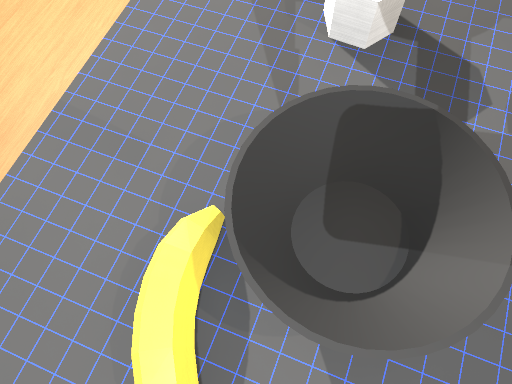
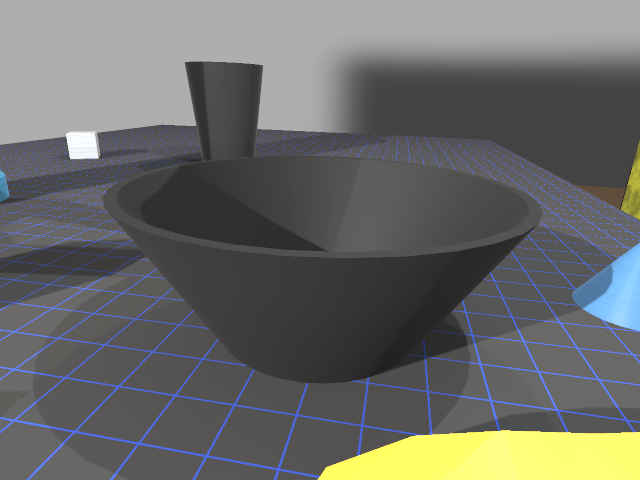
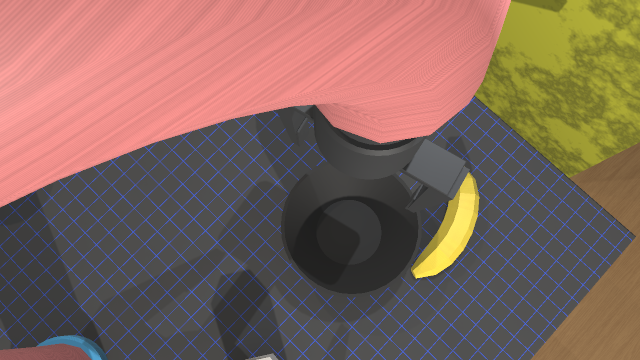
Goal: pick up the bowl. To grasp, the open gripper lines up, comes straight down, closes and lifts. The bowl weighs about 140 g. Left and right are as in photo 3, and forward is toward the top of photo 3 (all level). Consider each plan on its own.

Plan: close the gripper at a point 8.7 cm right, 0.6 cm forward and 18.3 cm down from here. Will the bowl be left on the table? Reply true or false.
true

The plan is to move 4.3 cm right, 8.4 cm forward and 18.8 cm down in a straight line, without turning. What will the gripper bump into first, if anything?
Nothing

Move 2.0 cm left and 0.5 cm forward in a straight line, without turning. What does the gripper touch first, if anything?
Nothing
